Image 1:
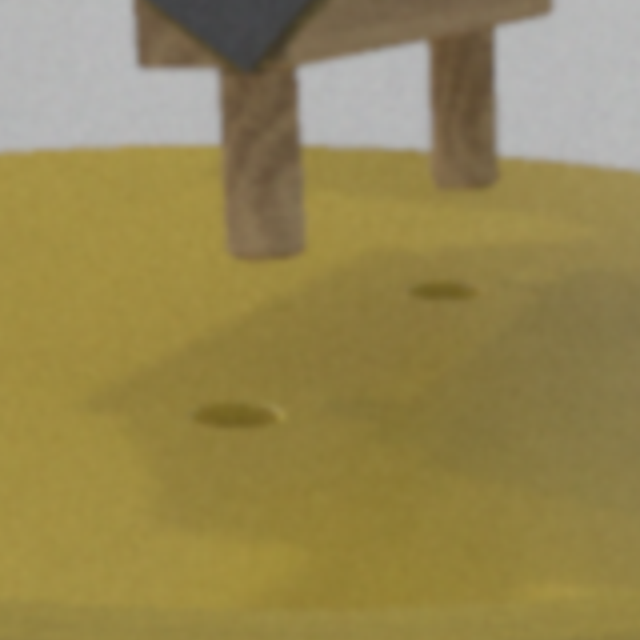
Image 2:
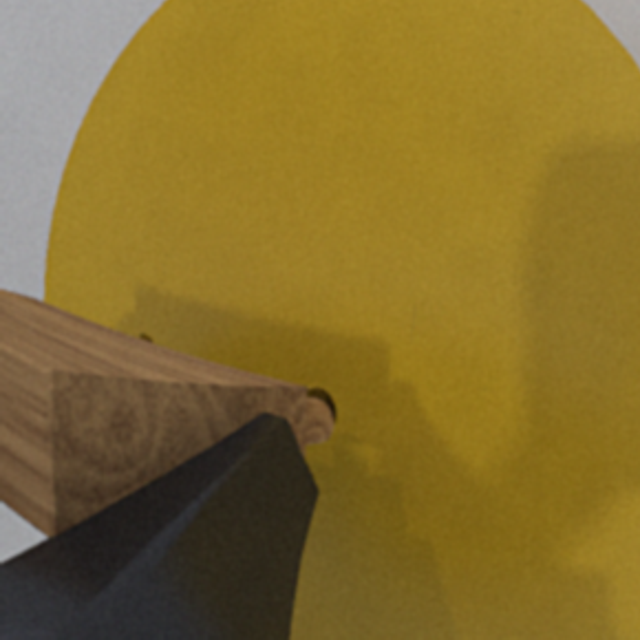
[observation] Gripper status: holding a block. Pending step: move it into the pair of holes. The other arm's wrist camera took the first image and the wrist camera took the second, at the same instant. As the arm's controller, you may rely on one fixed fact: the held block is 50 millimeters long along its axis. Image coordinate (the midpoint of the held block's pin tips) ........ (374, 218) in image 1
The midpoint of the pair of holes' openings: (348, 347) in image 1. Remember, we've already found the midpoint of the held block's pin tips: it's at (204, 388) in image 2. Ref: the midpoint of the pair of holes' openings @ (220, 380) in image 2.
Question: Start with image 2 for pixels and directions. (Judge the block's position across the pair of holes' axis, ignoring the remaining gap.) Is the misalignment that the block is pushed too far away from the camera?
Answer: No

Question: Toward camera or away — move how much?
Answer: 5.7 mm away from the camera.

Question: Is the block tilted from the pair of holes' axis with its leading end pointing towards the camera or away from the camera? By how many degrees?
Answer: away, 5 degrees

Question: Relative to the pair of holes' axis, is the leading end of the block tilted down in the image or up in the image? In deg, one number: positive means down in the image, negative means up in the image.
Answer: 4

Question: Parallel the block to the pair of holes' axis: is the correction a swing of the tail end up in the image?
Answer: no
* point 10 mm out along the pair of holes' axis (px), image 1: (350, 227)
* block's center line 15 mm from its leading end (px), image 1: (367, 33)
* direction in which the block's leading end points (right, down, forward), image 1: [0.03, 0.96, 0.28]
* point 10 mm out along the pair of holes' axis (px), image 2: (178, 382)
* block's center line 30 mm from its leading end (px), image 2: (49, 375)
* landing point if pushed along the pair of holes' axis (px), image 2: (244, 385)
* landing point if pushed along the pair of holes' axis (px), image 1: (372, 330)
